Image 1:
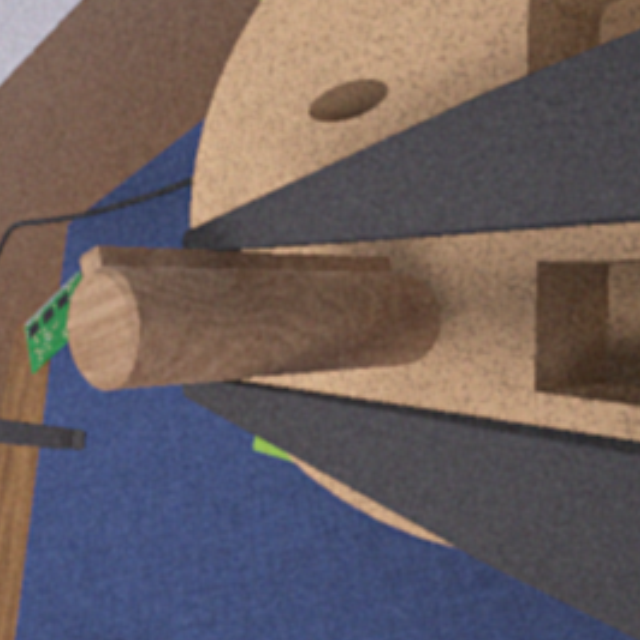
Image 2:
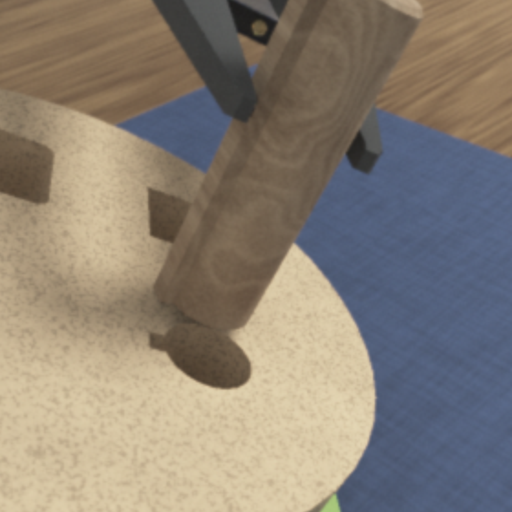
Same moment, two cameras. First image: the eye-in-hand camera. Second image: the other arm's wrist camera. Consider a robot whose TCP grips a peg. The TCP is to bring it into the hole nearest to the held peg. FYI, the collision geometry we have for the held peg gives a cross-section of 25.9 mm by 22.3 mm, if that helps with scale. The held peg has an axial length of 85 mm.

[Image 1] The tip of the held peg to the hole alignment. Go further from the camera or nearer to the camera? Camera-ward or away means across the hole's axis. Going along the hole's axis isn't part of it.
further
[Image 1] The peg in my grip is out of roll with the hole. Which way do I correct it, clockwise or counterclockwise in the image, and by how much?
Clockwise, by 17°.
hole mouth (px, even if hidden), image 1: (342, 315)
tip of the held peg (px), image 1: (396, 319)
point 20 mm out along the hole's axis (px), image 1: (288, 316)
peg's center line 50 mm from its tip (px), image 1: (241, 323)
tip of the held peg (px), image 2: (207, 303)
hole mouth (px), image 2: (209, 355)
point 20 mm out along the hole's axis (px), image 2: (243, 292)
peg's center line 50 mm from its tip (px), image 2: (297, 134)
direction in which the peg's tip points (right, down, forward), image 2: [-0.49, 0.70, 0.51]
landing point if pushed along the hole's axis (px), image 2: (203, 311)
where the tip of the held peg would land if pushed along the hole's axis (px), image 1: (404, 318)
